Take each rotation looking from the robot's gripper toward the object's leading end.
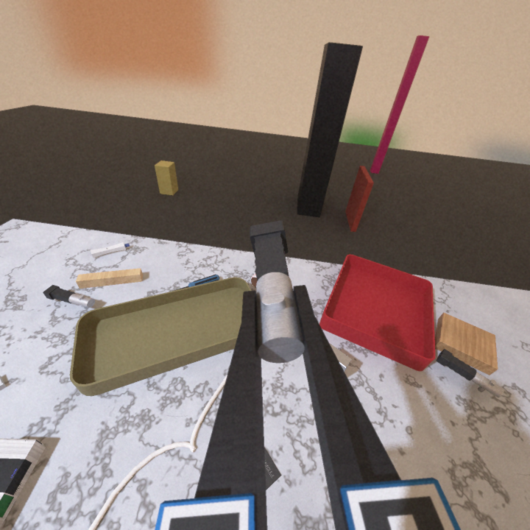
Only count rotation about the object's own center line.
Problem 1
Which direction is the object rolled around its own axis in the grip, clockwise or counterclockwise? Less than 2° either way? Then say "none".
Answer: counterclockwise
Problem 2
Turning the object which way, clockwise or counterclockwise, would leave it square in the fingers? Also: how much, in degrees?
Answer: clockwise, 5°
